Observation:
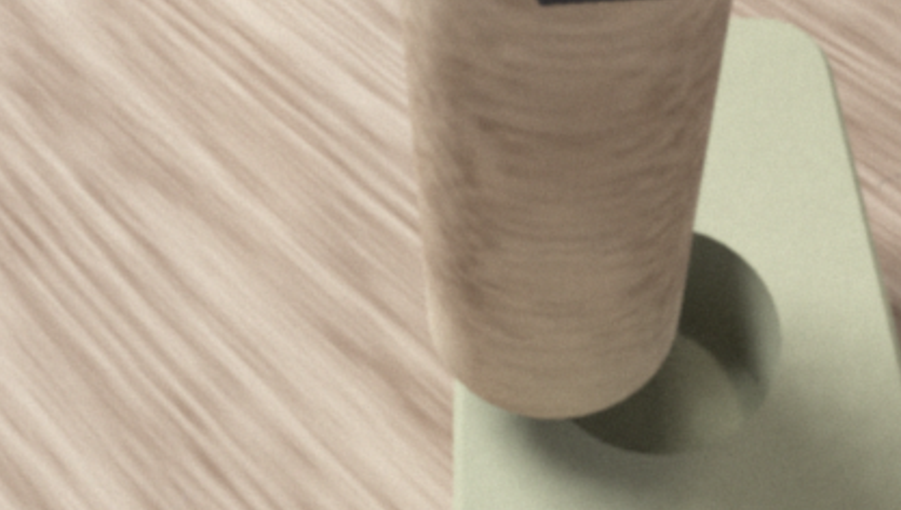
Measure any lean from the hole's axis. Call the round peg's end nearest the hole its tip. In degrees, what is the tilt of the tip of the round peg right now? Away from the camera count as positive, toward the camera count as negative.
-5°

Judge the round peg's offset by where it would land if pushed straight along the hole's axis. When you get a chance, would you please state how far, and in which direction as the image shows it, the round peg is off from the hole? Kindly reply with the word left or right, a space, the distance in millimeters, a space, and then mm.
left 10.8 mm

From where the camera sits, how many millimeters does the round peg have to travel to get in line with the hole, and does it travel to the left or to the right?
10.8 mm, to the right

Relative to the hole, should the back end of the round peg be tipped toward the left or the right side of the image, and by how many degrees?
Toward the left side, 4 degrees
